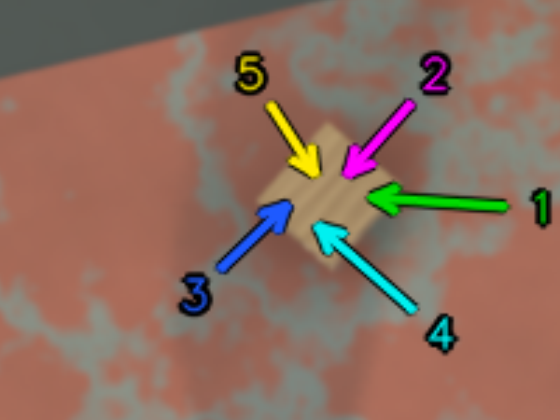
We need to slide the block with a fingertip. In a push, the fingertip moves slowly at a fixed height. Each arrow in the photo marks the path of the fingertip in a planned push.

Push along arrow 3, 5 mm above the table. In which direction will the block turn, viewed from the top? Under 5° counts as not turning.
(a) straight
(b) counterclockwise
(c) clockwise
c
